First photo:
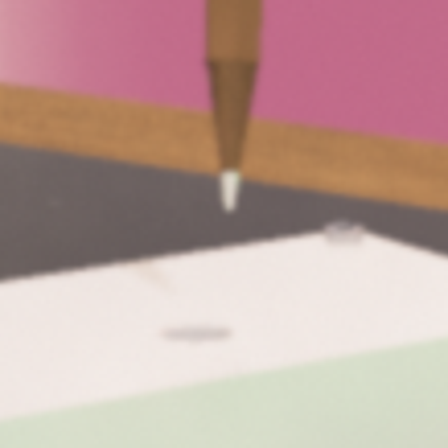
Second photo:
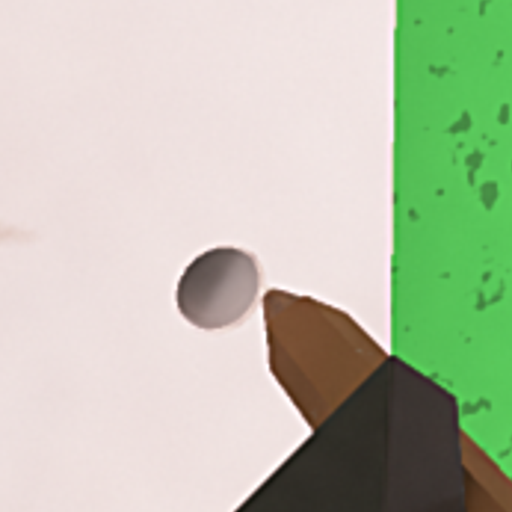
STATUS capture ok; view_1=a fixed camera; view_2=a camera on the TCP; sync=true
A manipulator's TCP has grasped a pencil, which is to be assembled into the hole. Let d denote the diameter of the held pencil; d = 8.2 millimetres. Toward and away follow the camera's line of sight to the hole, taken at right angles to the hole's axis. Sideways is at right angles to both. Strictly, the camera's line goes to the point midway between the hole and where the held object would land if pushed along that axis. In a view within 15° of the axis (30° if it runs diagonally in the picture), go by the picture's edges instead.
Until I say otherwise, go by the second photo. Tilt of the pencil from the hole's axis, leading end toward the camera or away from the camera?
away
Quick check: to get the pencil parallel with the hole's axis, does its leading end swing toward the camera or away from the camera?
toward
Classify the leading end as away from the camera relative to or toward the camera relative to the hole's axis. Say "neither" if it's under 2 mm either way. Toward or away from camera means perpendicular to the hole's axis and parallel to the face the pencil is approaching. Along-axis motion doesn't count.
toward
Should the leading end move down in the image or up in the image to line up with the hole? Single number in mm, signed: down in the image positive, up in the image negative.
3
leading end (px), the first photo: (229, 208)
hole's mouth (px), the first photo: (194, 332)
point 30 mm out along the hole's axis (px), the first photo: (191, 104)
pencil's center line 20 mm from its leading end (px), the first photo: (232, 55)
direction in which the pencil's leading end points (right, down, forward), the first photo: [-0.03, 0.99, 0.12]
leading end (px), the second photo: (264, 289)
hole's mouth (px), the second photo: (220, 290)
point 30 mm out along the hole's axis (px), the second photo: (349, 416)
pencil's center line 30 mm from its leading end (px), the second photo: (338, 377)
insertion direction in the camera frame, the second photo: [-0.49, -0.30, 0.82]
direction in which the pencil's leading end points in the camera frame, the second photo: [-0.28, -0.14, 0.95]
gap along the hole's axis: 15 mm
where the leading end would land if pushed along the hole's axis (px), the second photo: (203, 233)
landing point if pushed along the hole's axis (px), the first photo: (230, 322)
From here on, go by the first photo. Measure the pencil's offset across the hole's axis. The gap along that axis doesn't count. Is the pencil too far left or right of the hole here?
right
